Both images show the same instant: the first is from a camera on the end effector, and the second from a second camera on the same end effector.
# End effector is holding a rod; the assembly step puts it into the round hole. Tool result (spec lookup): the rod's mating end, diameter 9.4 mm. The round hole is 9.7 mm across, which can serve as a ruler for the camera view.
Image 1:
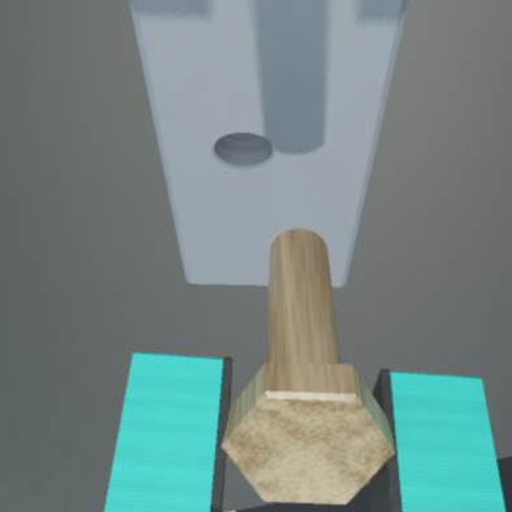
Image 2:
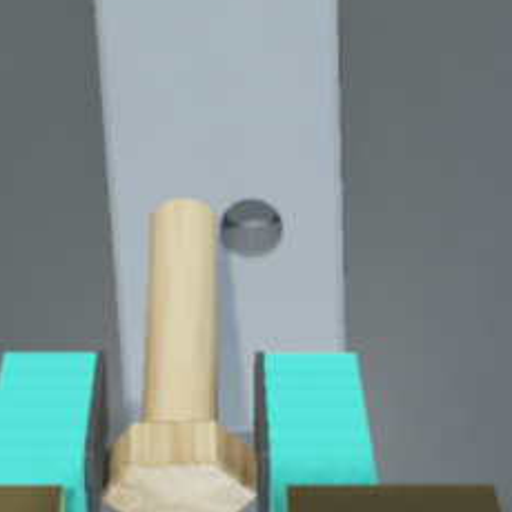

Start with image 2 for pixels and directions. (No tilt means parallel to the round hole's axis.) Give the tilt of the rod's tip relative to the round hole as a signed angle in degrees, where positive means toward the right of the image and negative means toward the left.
-3.1°
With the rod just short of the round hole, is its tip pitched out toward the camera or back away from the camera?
Out toward the camera
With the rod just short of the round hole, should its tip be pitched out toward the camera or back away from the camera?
Back away from the camera
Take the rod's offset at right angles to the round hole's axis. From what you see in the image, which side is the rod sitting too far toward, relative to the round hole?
The left
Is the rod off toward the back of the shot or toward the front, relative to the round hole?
Toward the front
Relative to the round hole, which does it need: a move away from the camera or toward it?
away
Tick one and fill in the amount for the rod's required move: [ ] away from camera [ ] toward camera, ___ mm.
Away from camera, 7.5 mm
